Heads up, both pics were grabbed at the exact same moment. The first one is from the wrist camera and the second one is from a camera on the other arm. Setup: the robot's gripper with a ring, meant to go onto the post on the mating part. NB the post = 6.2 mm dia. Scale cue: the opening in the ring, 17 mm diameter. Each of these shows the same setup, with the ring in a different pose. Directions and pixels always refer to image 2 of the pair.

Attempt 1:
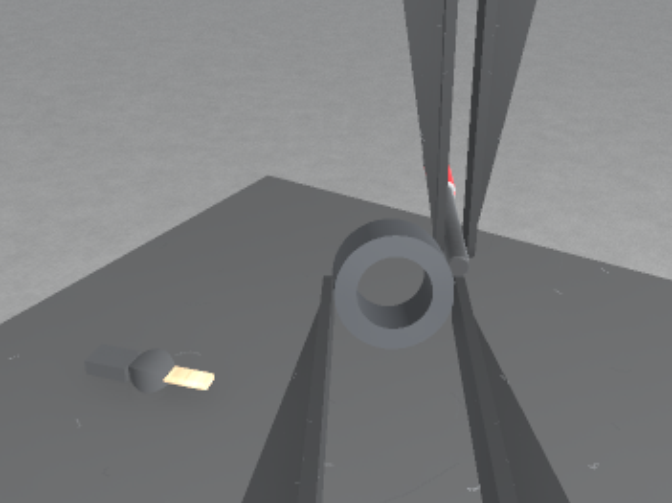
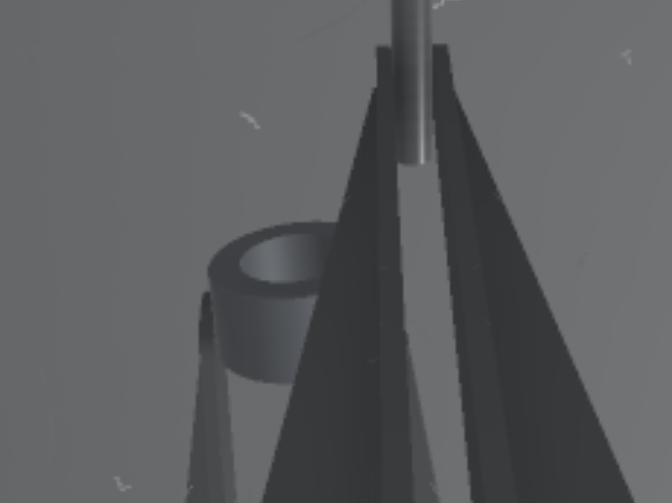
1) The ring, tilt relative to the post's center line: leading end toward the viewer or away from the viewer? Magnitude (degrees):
Away, 9°
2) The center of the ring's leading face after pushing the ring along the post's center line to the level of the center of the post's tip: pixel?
(292, 179)

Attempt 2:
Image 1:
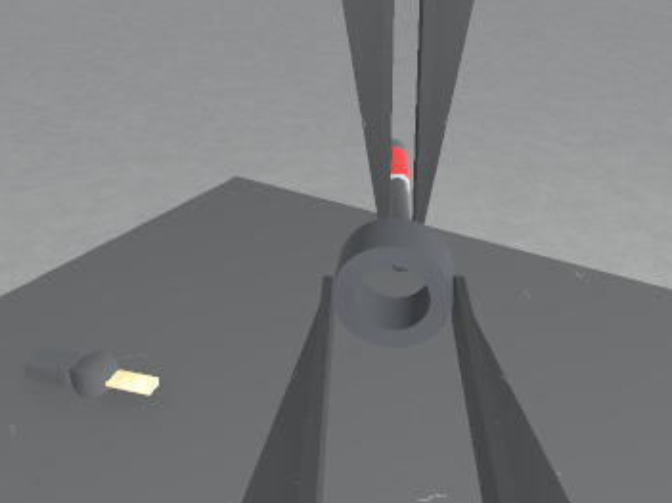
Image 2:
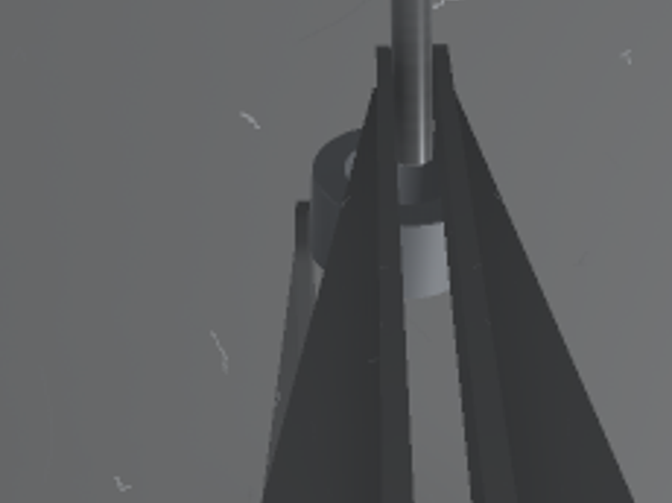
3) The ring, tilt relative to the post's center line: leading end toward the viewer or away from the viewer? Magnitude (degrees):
Toward, 4°
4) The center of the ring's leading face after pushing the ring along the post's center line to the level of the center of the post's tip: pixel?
(400, 157)

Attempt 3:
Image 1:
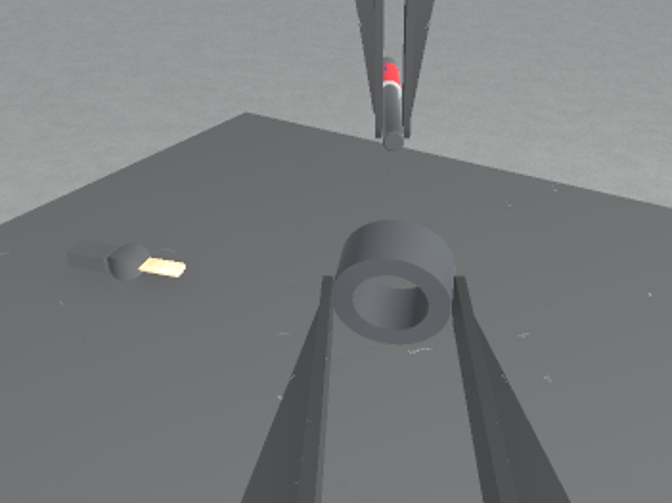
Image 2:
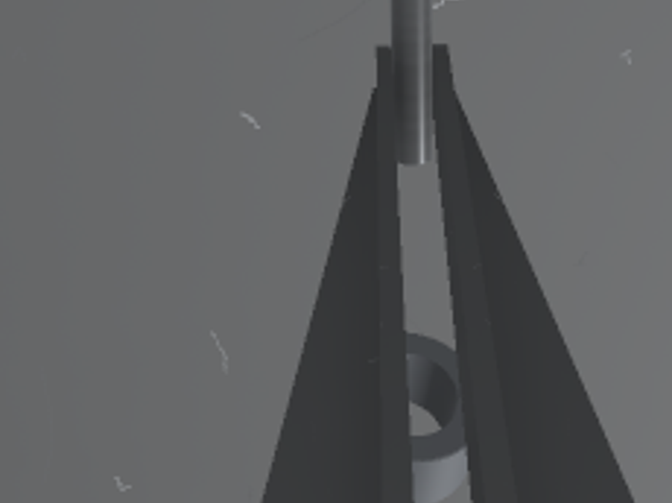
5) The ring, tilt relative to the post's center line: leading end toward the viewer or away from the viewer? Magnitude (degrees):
Toward, 14°
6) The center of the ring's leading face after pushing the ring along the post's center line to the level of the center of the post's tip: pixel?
(407, 125)

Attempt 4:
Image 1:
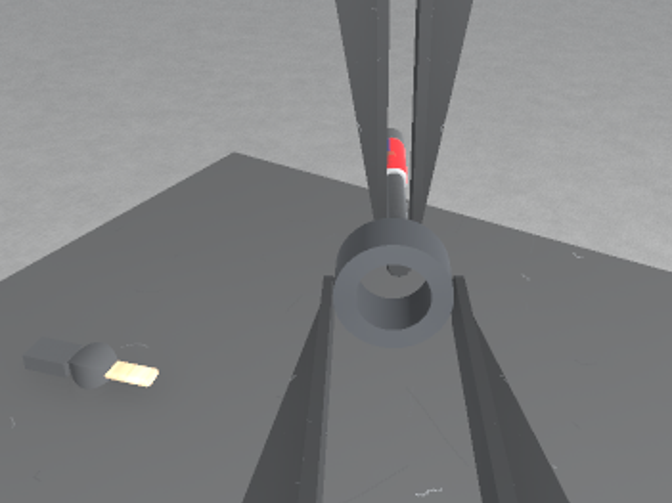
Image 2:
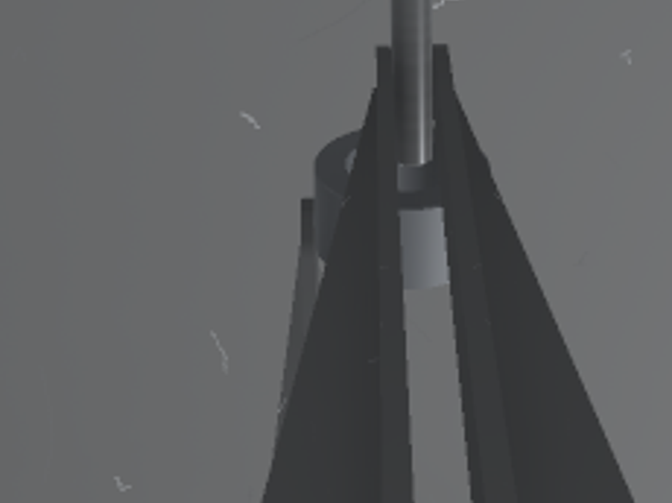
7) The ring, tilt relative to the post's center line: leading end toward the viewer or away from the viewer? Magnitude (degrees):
Away, 1°
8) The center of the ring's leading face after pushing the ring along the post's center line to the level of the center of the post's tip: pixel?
(401, 159)

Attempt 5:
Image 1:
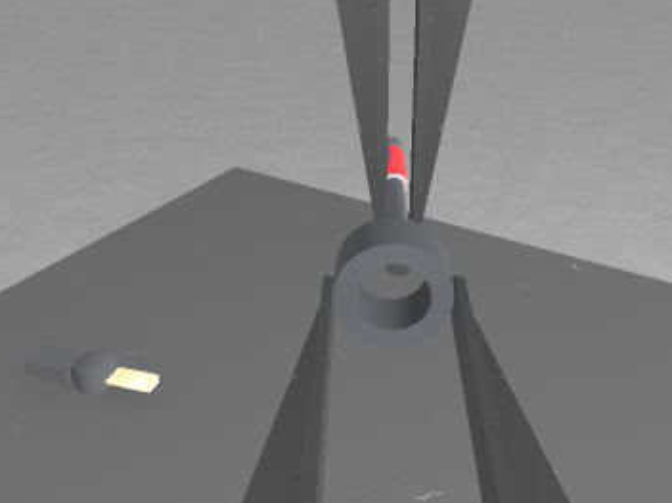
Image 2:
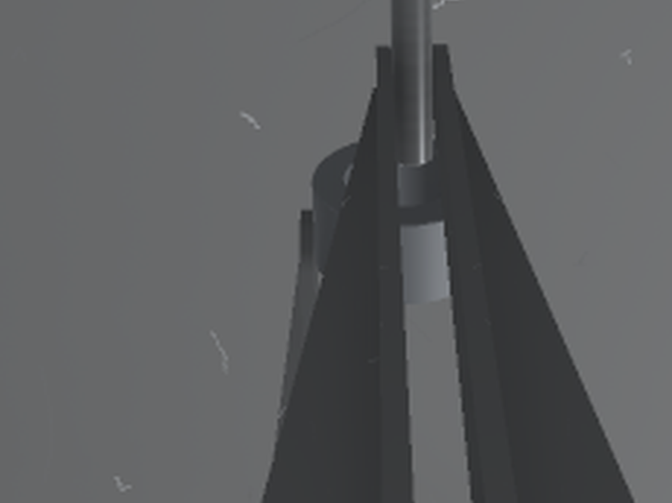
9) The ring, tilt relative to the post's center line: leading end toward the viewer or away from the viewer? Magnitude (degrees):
0°
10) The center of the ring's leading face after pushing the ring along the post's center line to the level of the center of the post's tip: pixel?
(399, 161)
